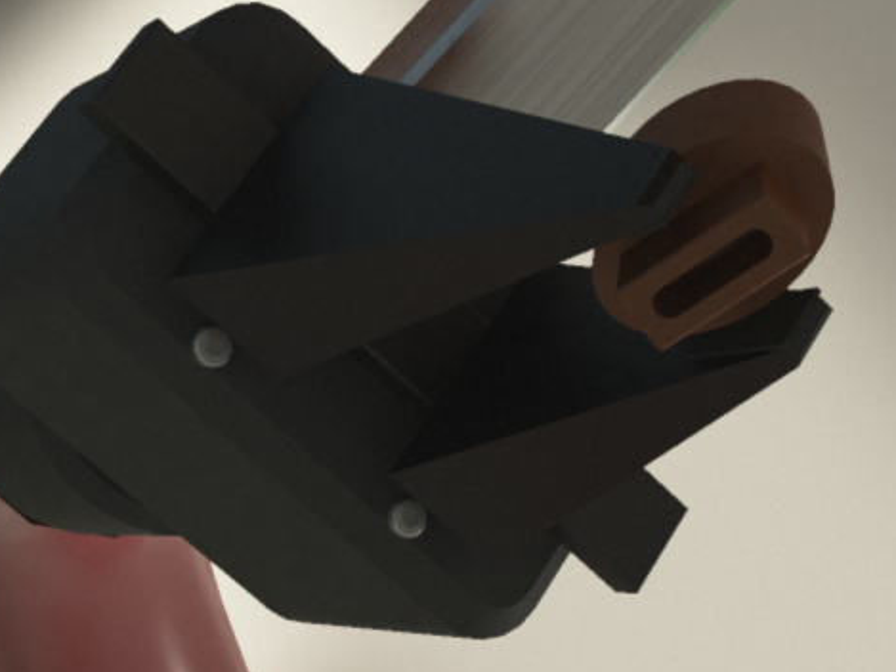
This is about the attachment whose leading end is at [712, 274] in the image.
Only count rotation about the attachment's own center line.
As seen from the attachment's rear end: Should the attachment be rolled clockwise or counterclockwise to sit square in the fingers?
clockwise
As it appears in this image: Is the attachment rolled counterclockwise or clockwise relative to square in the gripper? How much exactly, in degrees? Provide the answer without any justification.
6 deg clockwise
